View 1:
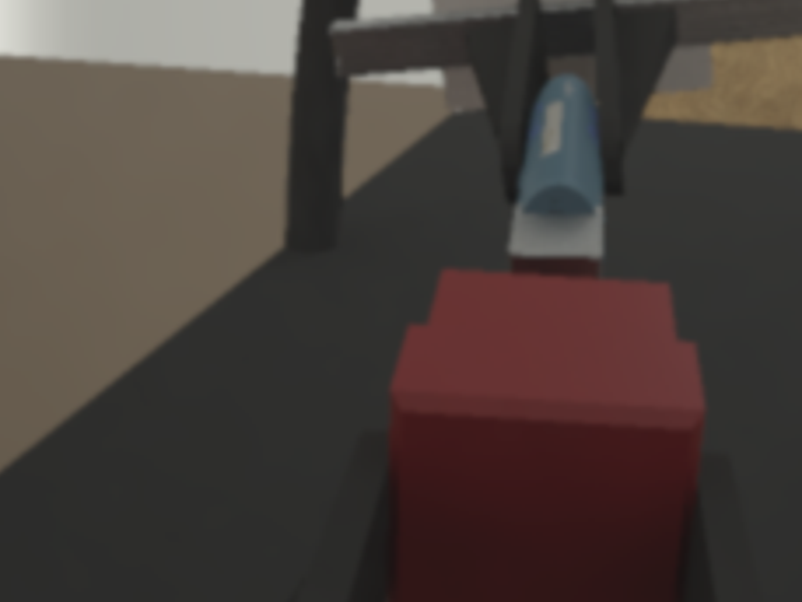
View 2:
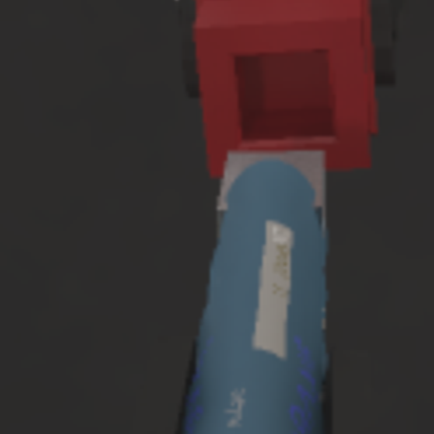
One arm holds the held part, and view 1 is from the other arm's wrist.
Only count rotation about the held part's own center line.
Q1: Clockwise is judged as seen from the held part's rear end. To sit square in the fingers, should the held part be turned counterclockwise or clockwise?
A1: clockwise
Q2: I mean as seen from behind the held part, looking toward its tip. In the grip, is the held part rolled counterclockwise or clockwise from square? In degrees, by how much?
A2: 7° counterclockwise
